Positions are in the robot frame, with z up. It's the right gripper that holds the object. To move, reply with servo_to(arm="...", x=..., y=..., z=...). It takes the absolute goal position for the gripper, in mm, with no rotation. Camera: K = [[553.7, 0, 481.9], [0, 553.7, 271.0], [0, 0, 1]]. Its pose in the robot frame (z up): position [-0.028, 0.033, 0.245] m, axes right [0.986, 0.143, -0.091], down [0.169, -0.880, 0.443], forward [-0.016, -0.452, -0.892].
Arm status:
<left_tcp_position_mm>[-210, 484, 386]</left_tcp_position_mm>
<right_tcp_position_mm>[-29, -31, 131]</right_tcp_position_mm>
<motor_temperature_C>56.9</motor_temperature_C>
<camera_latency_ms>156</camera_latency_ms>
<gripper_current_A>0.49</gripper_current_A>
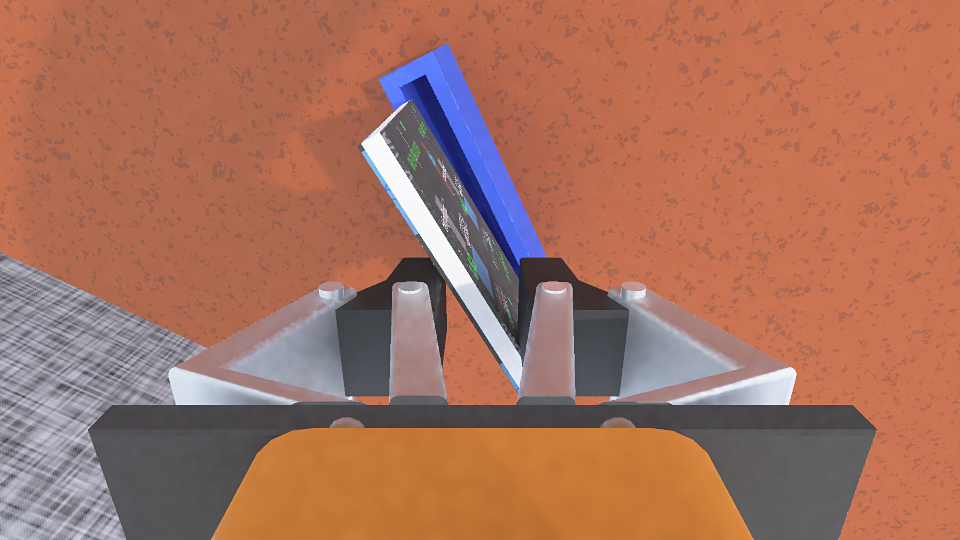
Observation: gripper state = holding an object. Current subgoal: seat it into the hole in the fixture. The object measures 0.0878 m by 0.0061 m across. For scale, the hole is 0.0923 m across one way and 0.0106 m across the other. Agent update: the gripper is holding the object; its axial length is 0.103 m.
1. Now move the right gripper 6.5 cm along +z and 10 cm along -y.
servo_to(arm="right", x=-29, y=-131, z=196)
